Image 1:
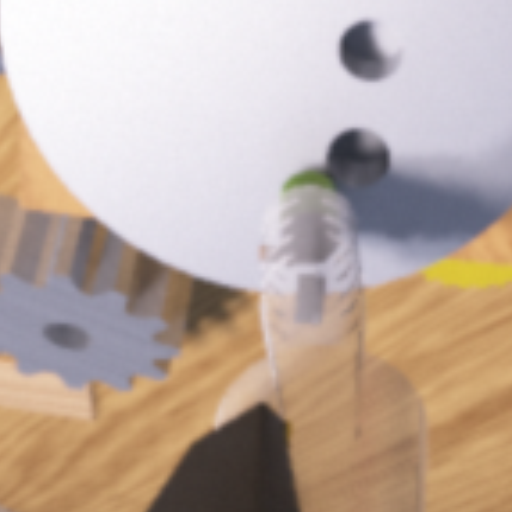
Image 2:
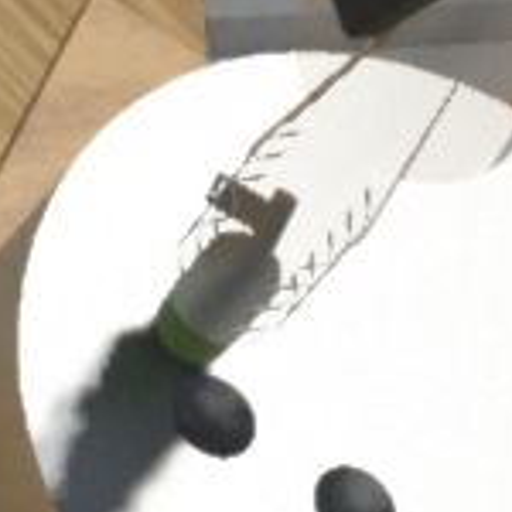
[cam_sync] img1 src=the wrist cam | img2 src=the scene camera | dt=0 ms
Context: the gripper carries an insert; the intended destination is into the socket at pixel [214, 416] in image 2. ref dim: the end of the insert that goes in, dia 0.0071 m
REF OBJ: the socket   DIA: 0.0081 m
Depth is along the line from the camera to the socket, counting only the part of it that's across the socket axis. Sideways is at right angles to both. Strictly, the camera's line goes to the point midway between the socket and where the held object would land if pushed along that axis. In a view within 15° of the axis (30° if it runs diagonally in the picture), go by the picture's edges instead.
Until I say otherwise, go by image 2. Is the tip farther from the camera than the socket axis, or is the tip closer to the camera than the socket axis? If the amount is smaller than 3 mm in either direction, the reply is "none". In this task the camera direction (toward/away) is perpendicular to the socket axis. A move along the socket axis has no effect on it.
farther
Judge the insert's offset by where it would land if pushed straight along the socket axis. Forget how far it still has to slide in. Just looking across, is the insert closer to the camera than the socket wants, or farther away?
farther away
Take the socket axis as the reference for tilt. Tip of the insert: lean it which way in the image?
Left
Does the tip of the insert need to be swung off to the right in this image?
No.
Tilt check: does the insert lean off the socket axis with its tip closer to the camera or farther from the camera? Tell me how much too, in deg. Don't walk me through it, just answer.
farther, 7°
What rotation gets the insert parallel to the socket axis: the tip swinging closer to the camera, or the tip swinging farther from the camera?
closer
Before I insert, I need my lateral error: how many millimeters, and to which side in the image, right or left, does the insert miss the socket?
6.5 mm, left
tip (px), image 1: (308, 194)
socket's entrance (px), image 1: (358, 157)
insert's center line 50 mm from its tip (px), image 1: (322, 437)
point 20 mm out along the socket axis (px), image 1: (351, 224)
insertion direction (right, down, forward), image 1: [-0.06, -0.31, 0.95]
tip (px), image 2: (194, 325)
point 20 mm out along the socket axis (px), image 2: (321, 307)
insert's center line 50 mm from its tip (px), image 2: (419, 60)
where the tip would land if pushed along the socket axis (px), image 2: (186, 333)
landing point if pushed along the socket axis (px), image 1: (308, 190)
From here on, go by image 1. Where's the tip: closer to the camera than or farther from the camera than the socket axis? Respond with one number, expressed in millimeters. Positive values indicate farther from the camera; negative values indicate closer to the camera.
5.5
